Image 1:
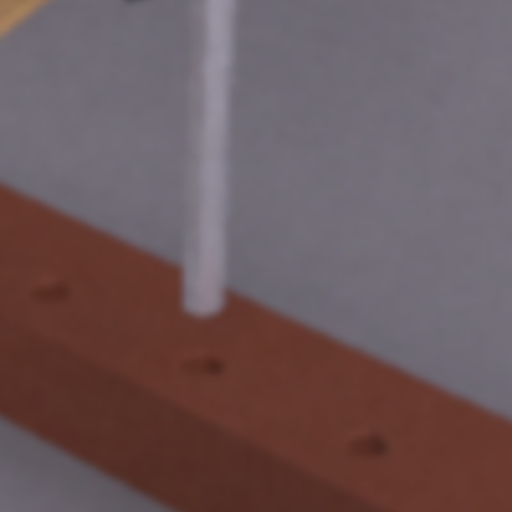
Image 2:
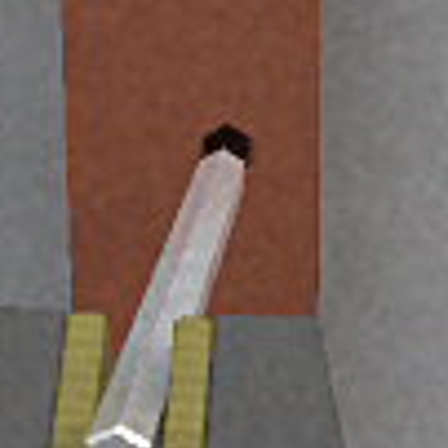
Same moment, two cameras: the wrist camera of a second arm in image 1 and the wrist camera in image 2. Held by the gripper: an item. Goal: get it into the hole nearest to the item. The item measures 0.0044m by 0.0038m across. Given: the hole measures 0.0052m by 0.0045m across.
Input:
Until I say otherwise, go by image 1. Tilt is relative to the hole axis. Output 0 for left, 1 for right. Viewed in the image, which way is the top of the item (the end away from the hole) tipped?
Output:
1
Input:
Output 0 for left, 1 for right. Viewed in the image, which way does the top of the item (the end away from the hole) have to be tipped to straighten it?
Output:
0
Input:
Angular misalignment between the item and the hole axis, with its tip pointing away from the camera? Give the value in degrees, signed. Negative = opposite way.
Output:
-1.9
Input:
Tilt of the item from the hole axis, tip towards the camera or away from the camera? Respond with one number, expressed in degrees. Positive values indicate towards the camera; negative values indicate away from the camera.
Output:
1.9
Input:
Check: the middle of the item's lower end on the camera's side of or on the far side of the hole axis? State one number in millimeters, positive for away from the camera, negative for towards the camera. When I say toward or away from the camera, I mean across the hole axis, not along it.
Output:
-0.5
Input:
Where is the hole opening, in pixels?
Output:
[200, 363]
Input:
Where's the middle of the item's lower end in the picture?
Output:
[203, 308]
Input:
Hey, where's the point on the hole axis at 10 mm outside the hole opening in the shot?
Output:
[200, 280]
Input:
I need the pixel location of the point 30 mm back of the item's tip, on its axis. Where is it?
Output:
[212, 45]
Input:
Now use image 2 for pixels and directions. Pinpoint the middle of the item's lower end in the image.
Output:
[222, 172]
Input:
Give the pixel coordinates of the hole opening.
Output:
[226, 153]
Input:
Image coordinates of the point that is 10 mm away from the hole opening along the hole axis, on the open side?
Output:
[217, 190]
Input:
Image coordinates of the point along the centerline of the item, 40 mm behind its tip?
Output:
[148, 378]
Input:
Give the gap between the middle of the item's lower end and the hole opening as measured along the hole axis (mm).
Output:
7.0 mm
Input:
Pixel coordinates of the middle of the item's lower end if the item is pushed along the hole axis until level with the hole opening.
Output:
[228, 147]
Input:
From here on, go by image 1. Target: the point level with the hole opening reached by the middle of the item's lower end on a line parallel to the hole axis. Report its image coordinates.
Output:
[203, 365]
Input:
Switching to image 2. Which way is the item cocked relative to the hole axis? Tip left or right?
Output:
Right
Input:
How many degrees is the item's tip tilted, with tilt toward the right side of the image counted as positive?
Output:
2.5°
